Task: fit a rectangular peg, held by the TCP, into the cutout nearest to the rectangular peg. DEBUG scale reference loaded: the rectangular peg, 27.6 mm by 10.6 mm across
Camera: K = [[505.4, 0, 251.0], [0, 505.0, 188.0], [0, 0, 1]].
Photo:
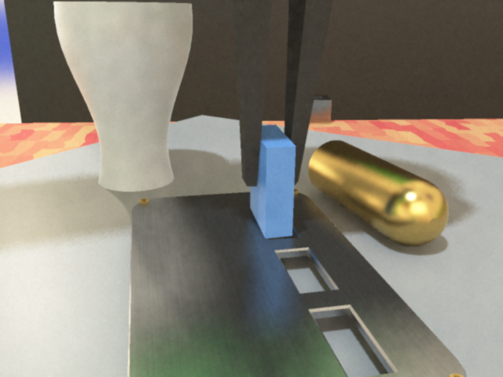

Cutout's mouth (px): [275, 223]
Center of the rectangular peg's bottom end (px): [270, 220]
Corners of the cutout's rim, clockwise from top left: [253, 211], [279, 209], [299, 236], [269, 239]
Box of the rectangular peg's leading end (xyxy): [250, 205, 292, 238]
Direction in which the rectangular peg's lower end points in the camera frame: [0.00, 0.92, 0.40]
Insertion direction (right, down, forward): [-0.01, 0.94, 0.33]
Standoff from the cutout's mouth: 1.2 mm
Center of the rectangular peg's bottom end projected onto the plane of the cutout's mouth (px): [270, 223]
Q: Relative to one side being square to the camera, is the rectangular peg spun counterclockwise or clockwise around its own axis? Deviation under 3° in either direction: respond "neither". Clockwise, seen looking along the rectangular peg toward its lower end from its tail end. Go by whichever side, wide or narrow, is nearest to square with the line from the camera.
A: Counterclockwise
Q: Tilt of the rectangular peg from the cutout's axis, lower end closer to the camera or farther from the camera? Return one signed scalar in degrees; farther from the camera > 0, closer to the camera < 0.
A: 4
